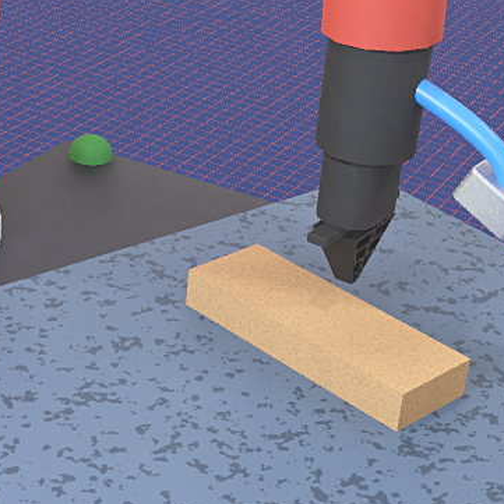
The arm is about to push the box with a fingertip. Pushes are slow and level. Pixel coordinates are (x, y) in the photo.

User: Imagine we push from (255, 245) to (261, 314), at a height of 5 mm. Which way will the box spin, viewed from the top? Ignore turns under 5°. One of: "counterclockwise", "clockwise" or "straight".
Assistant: counterclockwise
